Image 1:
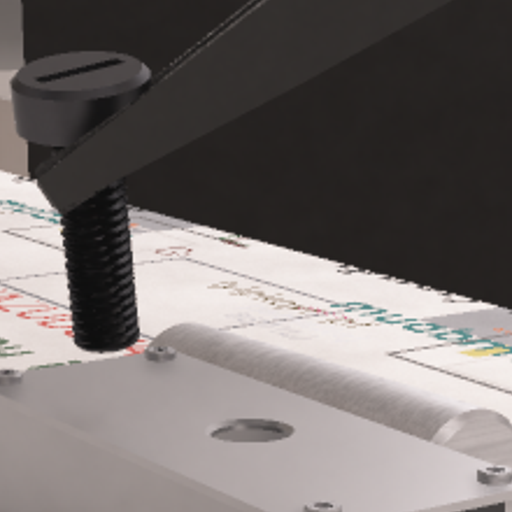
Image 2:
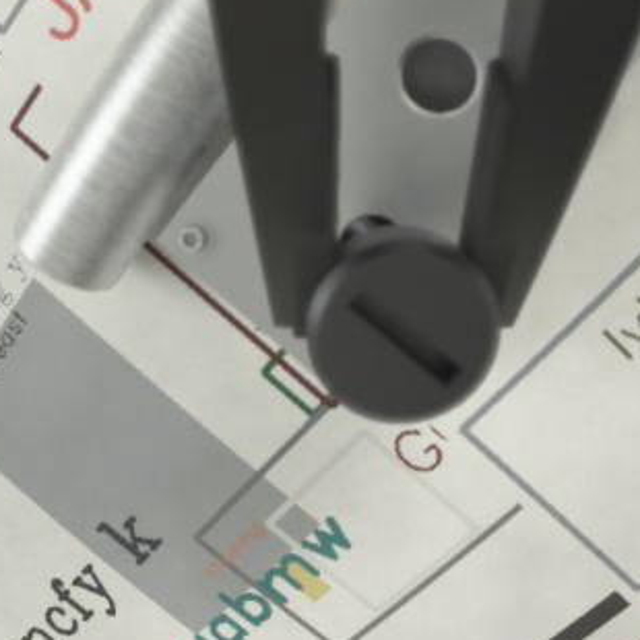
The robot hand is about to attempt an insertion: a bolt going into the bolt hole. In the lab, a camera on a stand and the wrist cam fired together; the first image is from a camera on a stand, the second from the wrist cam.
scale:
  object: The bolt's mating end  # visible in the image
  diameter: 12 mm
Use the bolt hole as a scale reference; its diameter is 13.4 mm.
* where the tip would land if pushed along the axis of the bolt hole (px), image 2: (378, 233)
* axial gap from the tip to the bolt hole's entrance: 11.4 mm
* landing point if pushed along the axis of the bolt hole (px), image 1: (108, 403)
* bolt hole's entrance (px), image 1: (249, 430)
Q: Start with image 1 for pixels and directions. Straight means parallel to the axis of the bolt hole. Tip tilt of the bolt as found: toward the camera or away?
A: As found, the tip is tilted 11° away from the camera.
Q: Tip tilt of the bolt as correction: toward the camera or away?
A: As correction, the tip should be tilted 11° toward the camera.
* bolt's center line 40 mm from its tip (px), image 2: (399, 319)
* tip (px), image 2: (371, 247)
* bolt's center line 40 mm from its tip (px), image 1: (83, 113)
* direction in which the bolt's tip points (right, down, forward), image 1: [0.05, 0.83, 0.56]
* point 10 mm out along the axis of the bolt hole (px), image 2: (436, 76)
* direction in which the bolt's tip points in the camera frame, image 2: [-0.02, -0.37, 0.93]
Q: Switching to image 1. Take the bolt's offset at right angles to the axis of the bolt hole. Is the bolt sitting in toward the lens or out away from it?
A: out
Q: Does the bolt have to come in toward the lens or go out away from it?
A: in
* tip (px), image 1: (106, 339)
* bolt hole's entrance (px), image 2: (438, 76)
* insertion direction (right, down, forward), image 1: [0.00, 0.92, 0.38]
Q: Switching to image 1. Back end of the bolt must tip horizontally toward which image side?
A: Right
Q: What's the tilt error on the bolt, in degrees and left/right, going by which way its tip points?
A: 3° right
